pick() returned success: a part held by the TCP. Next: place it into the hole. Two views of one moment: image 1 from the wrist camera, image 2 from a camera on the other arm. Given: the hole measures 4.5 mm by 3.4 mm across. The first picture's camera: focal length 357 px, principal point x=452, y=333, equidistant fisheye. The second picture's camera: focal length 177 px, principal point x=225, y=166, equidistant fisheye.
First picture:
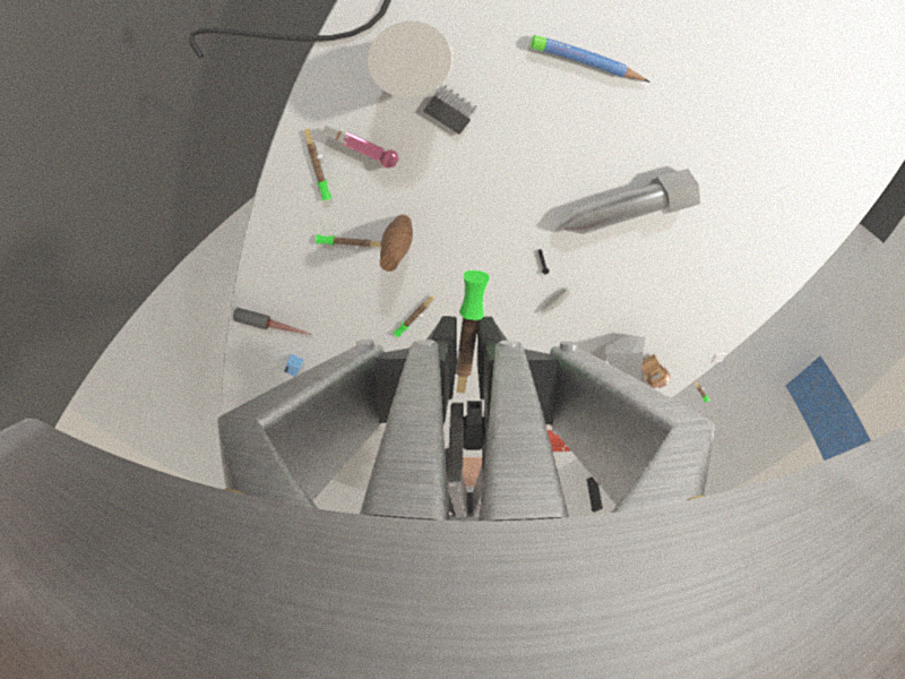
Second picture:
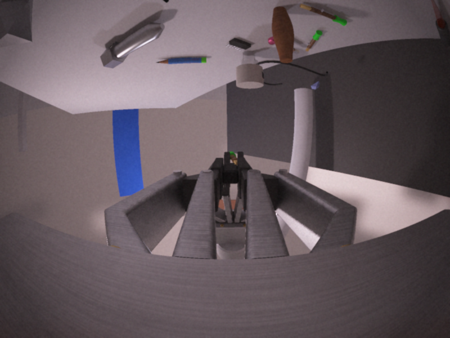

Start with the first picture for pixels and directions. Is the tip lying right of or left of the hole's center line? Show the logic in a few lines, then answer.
Tip at x=460, y=390, hole at x=474, y=405
Gap along the axis ≈ 10.8 mm
Pushed straight in, it lands at x=460, y=405
Its miss has a component of 13.8 px left
Scale that way ≈ 2.12 px/mm
Offset = 13.8 / 2.12 = 6.5 mm
Answer: Left
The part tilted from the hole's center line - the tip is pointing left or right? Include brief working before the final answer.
Tip at x=460, y=390
50 mm back along its center line: x=473, y=301
If it were straight, that would be at x=460, y=300
The difference has a component of 13.1 px right
At about 2.82 px/mm, that's 13.1 / 2.82 = 4.6 mm
Its back end leans asin(4.6 / 50) = 5° that way, so its tip points left
Answer: Left
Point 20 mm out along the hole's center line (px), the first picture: x=475, y=377
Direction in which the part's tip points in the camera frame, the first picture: [-0.07, 0.74, 0.67]
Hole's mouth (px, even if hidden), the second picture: x=230, y=166
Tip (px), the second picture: x=237, y=163
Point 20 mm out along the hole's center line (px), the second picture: x=230, y=162
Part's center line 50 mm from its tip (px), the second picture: x=231, y=155
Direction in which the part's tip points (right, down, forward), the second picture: [0.07, 0.20, -0.98]
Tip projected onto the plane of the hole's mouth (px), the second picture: x=238, y=166
